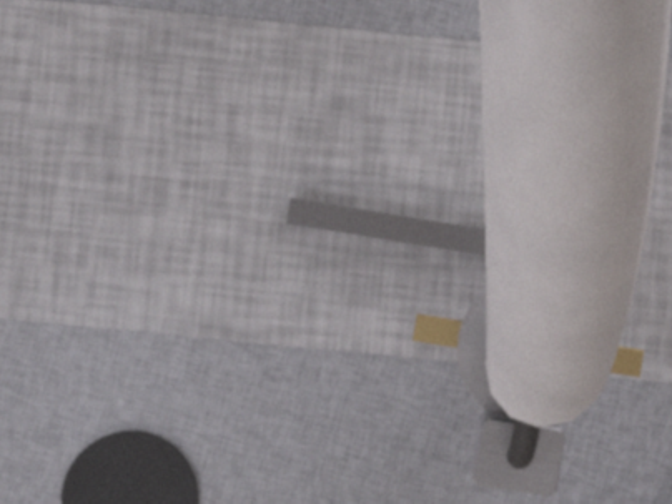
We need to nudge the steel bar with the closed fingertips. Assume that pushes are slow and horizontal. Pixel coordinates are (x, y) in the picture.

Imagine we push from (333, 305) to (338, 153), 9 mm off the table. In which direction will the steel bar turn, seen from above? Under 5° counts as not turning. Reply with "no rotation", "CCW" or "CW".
CW
